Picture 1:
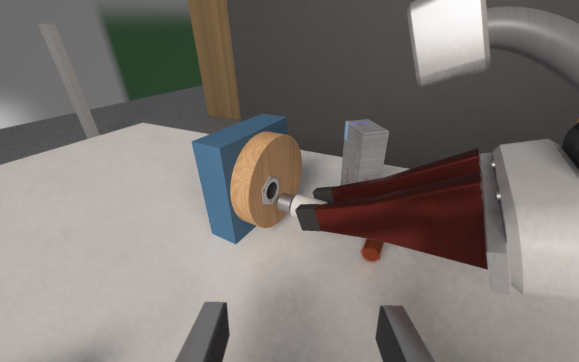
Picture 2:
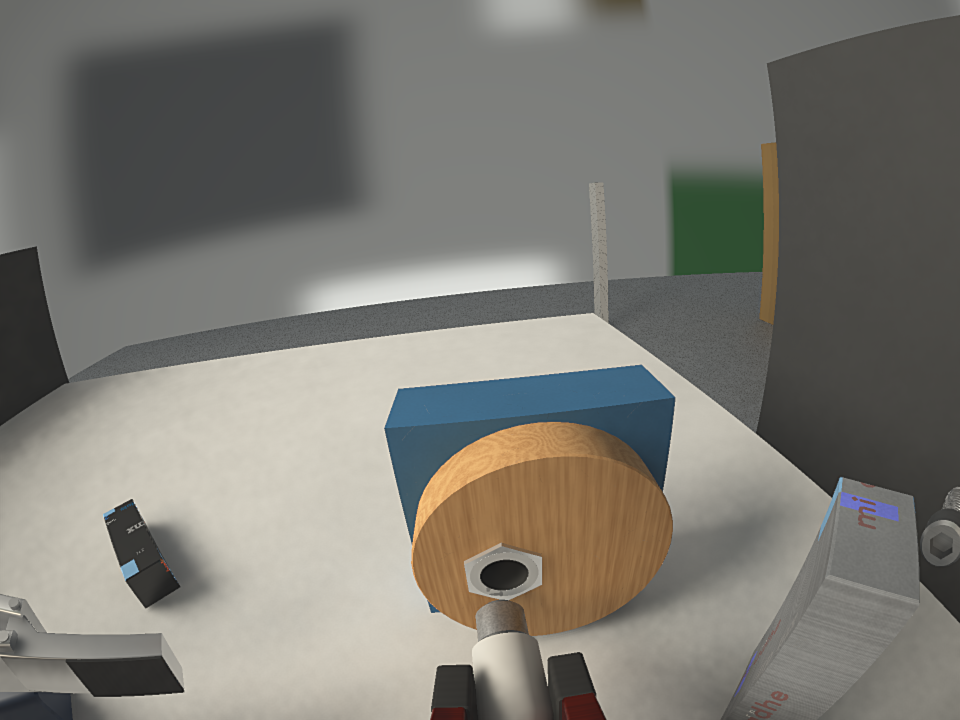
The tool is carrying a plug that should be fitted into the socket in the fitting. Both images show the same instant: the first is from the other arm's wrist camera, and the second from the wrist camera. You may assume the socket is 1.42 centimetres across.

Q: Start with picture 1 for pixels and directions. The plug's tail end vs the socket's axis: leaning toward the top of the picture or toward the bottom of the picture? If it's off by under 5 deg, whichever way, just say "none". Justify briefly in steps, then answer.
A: Tip at [279, 200]
10 mm back along its center line: [291, 203]
If it were straight, that would be at [290, 204]
The difference has a component of 0.3 px toward the top of the picture
At about 1.32 px/mm, that's 0.3 / 1.32 = 0.2 mm
Its tail end leans asin(0.2 / 10) = 1° that way, so its tip points toward the bottom of the picture
Final answer: none
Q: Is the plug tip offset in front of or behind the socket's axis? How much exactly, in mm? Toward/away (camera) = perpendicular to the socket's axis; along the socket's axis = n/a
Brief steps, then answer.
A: Picture 1: tip at [279, 200], socket at [271, 190]
Picture 2: tip at [499, 609], socket at [504, 575]
Let g be the gap along the axis, d the offset away from picture 1's camera, and s the offset downward in picture 1
s ≈ 5.4 mm
In picture 1 it looks 8.0 mm out along the axis: 0.86 g + 0.51 d - 0.01 s = 8.0
In picture 2 it looks -2.4 mm across the axis (right is positive): 0.79 d - 0.62 s = -2.4
Solving: g = 8.7 mm, d = 1.2 mm
Final answer: behind, 1.2 mm
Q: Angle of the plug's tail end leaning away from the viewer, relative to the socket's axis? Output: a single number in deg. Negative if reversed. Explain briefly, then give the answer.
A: Tip at [279, 200]
10 mm back along its center line: [291, 203]
If it were straight, that would be at [290, 204]
The difference has a component of 0.3 px away from the viewer
At about 0.58 px/mm, that's 0.3 / 0.58 = 0.5 mm
Its tail end leans asin(0.5 / 10) = 3° that way, so its tip points toward the viewer
Final answer: 3
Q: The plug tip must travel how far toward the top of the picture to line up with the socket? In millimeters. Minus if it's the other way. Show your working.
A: Tip at [279, 200], socket at [271, 190]
Gap along the axis ≈ 8.7 mm
Pushed straight in, it lands at [270, 197]
Its miss has a component of 6.9 px toward the bottom of the picture
Scale that way ≈ 1.27 px/mm
Offset = 6.9 / 1.27 = 5.4 mm
Final answer: 5.4
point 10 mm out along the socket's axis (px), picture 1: [282, 194]
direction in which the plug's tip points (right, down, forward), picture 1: [-0.88, -0.23, 0.42]
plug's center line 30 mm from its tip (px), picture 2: [513, 701]
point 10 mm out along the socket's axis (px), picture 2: [507, 601]
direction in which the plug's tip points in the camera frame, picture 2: [-0.08, -0.35, 0.93]
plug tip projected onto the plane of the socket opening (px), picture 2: [497, 586]
